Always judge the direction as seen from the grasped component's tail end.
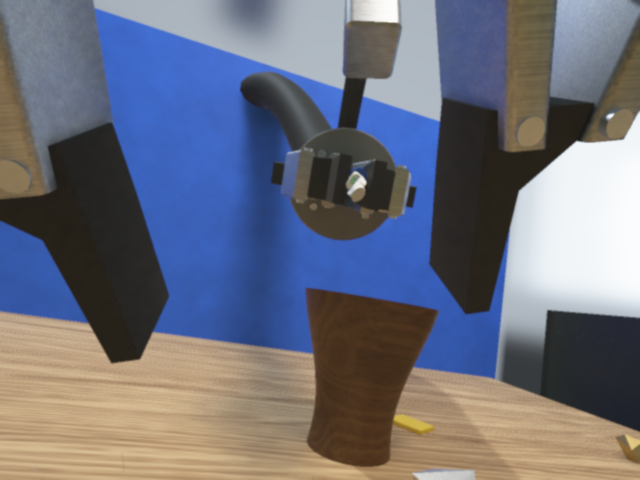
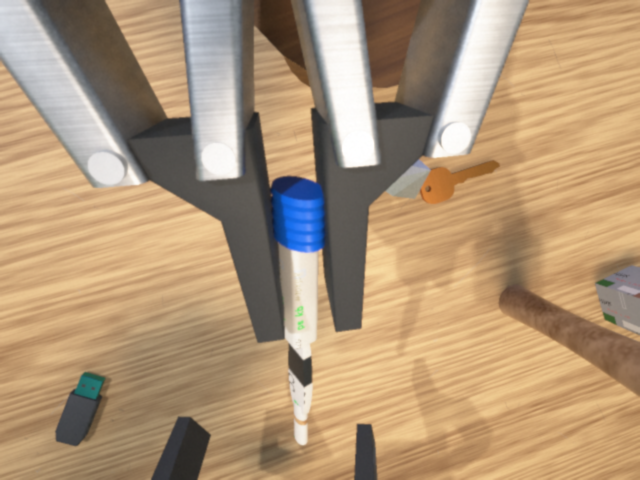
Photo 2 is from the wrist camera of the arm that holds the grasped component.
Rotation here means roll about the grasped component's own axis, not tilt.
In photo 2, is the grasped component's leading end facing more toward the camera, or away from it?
Away

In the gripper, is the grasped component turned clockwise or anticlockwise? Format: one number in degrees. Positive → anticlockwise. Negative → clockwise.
29

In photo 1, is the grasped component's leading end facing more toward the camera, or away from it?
Toward

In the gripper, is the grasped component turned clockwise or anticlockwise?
Anticlockwise
